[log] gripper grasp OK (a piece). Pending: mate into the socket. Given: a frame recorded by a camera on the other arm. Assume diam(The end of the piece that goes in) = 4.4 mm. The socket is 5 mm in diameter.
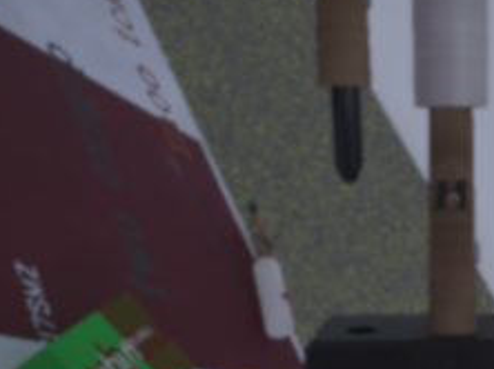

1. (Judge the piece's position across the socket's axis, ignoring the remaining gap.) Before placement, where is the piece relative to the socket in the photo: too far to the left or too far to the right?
It's too far to the left.
